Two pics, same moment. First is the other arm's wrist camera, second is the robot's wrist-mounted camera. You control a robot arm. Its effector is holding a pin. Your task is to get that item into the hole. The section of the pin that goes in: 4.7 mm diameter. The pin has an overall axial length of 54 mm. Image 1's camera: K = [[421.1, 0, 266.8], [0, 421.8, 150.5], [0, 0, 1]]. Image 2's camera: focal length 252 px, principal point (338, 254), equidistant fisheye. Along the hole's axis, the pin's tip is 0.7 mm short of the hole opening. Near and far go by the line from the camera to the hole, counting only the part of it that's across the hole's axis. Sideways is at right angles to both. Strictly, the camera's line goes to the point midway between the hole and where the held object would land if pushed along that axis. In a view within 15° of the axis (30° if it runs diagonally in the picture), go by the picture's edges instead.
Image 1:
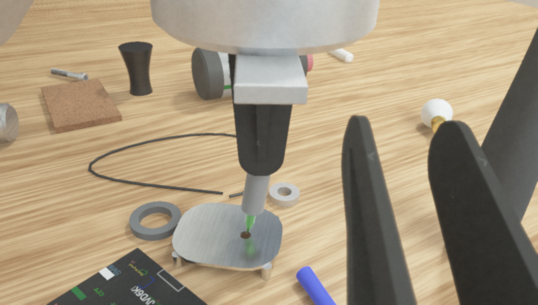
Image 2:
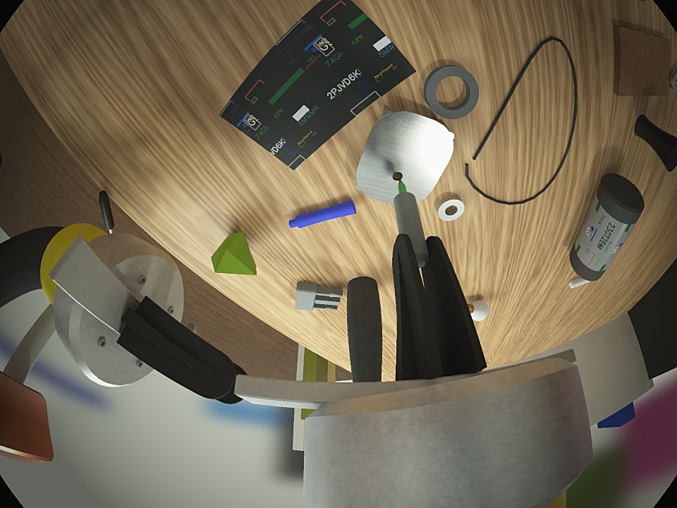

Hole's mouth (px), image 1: (245, 235)
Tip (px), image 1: (247, 232)
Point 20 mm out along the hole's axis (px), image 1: (246, 205)
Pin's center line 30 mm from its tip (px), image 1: (256, 186)
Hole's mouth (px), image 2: (397, 176)
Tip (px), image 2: (399, 179)
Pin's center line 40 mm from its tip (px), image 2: (412, 238)
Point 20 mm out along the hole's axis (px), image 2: (404, 198)
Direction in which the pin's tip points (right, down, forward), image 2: [0.01, -0.84, 0.53]
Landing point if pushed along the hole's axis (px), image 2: (399, 178)
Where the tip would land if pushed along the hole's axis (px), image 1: (247, 233)
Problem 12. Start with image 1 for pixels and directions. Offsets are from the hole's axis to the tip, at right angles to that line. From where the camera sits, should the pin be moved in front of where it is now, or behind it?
in front
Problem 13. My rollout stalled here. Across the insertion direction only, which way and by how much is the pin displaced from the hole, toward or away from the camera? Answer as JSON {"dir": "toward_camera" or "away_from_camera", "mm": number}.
{"dir": "away_from_camera", "mm": 1}
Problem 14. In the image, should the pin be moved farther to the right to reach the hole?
No
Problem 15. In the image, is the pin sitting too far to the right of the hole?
Yes
